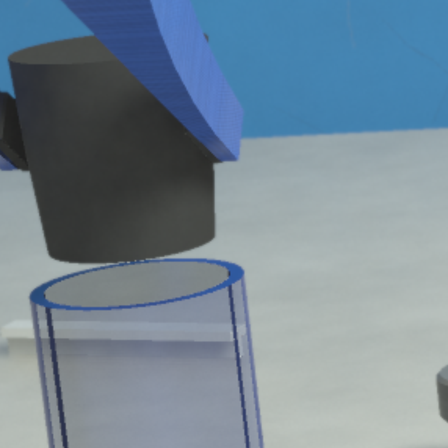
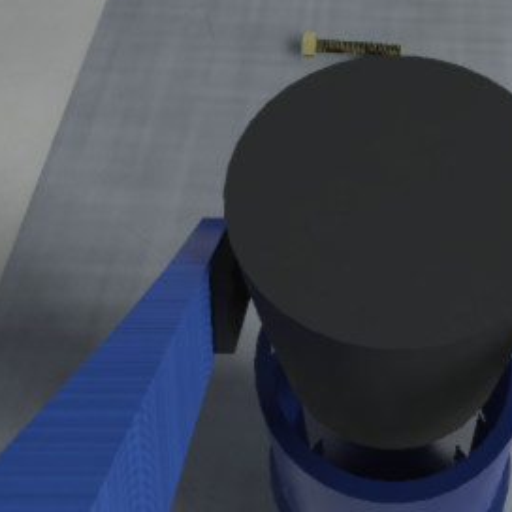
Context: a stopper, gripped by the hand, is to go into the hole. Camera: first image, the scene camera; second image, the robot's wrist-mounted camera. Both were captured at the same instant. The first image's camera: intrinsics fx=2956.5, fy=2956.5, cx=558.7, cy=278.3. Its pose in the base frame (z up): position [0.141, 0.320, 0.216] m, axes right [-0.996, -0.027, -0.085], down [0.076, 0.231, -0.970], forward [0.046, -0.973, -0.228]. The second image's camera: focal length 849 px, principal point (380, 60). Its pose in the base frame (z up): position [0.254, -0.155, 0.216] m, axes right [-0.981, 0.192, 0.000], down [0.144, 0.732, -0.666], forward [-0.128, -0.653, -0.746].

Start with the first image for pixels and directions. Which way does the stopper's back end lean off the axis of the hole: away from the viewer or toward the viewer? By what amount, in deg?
0 degrees
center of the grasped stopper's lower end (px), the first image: (132, 244)
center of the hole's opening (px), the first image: (137, 283)
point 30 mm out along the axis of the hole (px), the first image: (117, 122)
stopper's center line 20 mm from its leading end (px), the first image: (119, 136)
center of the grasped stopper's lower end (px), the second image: (392, 331)
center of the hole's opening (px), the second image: (392, 353)
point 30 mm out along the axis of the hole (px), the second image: (394, 248)
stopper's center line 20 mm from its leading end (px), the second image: (394, 259)
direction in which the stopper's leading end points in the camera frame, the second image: [0.00, 0.67, 0.75]
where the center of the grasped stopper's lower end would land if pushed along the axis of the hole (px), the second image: (392, 354)
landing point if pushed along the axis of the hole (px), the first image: (136, 283)
